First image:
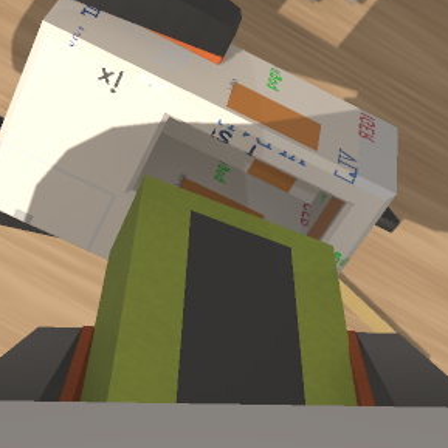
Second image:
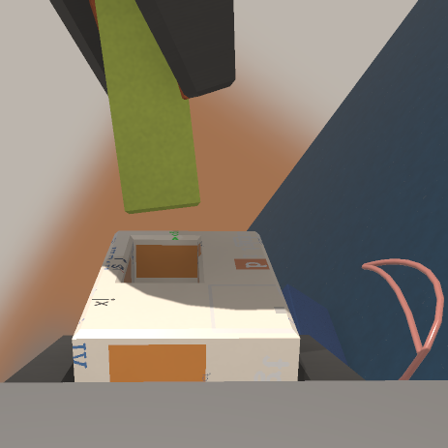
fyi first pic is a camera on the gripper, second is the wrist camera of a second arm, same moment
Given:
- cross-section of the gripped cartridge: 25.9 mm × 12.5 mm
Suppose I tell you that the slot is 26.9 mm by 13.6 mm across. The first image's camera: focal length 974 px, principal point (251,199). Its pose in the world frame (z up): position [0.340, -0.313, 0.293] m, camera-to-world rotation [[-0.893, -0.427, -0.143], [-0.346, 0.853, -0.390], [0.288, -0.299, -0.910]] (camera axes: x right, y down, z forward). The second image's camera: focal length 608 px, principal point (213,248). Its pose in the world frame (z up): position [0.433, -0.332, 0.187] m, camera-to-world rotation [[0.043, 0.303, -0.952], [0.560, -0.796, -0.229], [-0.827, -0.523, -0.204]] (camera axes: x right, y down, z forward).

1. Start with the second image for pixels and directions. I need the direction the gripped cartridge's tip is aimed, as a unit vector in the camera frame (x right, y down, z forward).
[0.11, 0.97, 0.21]
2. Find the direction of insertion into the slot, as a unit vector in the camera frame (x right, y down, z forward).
[-0.02, 0.95, 0.30]
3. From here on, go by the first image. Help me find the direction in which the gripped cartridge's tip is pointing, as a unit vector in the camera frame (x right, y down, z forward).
[-0.02, -0.50, 0.87]
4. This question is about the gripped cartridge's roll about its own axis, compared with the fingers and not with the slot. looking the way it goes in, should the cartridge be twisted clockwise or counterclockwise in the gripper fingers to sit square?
counterclockwise
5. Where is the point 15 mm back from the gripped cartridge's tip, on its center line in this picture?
(219,316)
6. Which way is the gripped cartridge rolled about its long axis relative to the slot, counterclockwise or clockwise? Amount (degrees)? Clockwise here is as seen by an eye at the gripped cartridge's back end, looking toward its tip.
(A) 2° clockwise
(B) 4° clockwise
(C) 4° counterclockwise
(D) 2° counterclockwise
D
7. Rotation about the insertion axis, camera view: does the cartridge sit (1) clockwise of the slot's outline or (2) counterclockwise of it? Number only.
2
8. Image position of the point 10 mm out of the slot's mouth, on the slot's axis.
(225,241)
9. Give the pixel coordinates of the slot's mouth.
(237,199)
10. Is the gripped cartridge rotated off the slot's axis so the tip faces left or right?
left
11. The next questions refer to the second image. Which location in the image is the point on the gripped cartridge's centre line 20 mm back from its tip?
(150,90)
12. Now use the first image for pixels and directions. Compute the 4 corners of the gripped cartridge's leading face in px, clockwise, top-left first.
(148,178), (326,245), (288,309), (116,247)
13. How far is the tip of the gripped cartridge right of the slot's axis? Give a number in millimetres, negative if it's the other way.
0
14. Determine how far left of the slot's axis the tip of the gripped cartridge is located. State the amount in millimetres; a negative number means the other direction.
0
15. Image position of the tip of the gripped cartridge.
(221,246)
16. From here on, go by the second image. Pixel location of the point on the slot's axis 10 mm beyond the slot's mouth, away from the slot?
(162,205)
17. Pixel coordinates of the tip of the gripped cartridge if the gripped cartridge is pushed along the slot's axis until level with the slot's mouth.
(164,256)
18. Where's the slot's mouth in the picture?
(163,256)
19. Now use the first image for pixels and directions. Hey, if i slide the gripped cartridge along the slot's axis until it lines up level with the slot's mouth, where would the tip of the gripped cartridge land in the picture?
(233,200)
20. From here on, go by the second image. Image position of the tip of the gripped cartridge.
(164,200)
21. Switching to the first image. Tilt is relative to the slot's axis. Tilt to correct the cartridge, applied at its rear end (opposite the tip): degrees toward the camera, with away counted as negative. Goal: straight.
-6°
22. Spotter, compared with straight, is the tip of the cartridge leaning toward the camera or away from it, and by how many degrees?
Away from the camera, 6°
